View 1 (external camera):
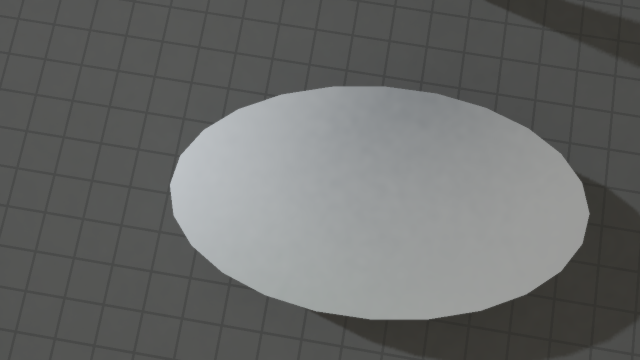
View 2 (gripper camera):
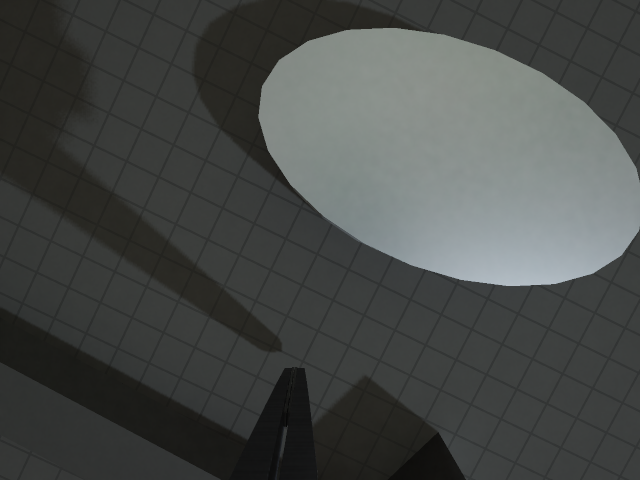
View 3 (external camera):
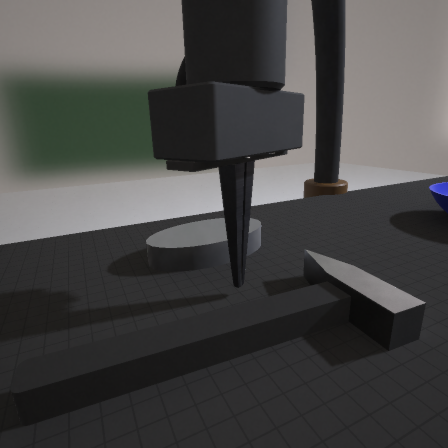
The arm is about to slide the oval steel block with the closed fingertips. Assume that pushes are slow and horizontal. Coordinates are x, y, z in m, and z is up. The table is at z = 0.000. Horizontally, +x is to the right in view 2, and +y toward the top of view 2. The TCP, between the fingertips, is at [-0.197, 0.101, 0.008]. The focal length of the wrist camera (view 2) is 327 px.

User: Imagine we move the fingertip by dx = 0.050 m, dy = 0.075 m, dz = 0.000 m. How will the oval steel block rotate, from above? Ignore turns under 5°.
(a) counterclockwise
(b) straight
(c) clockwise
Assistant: b

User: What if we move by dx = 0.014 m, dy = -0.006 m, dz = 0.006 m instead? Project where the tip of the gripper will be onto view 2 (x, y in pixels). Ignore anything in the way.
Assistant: [329, 393]

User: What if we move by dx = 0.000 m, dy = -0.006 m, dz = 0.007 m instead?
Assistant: [293, 396]

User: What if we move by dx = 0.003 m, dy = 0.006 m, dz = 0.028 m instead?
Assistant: [296, 391]

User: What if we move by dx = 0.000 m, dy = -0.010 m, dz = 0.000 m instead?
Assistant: [294, 396]

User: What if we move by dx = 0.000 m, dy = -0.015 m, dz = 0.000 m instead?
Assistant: [294, 407]

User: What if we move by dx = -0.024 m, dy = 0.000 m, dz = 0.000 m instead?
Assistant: [237, 372]
